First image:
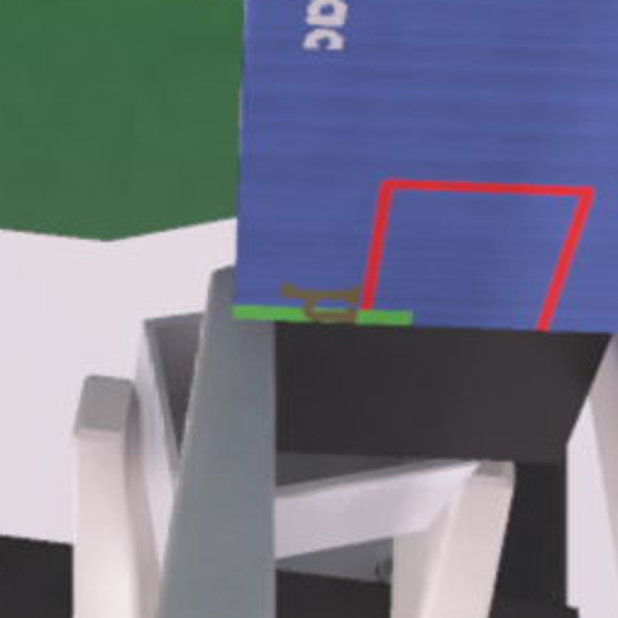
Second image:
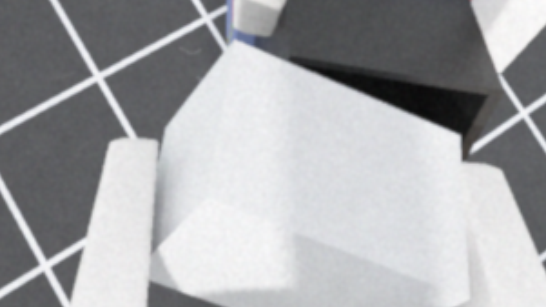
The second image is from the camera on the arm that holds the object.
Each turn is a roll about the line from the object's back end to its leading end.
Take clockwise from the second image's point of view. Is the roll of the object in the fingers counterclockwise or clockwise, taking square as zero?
Clockwise

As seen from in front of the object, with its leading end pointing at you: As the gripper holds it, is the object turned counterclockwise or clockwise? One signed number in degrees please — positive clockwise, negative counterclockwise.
-19

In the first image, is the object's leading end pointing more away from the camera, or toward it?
Toward
